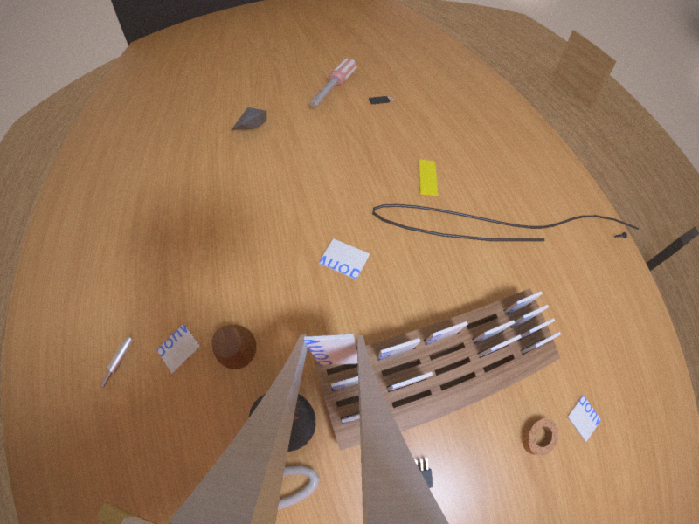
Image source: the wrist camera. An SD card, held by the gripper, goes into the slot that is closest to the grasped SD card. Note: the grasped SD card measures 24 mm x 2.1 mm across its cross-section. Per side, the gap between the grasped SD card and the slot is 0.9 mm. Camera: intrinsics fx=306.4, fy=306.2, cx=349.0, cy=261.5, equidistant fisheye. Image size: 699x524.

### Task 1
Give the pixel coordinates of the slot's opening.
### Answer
(346, 366)
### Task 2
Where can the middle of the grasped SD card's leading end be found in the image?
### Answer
(340, 362)
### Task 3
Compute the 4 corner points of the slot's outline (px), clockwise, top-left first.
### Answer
(326, 369), (365, 358), (367, 363), (327, 375)
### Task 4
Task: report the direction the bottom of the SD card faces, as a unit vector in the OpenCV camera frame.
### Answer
[0.16, 0.65, 0.74]
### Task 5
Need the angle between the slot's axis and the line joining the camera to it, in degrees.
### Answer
8
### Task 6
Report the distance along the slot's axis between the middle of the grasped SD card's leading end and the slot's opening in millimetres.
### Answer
Can't tell exactly when looking along the axis: roughly 13 to 33 mm. A look from the side would help.
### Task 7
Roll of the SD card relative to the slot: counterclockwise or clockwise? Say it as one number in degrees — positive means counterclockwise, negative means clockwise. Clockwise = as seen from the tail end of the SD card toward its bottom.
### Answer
-16
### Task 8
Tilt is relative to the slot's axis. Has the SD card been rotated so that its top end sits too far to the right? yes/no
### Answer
no
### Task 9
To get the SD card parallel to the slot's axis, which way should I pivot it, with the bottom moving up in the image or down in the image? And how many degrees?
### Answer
14° up
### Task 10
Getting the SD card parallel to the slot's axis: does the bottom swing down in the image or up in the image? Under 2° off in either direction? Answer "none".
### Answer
up
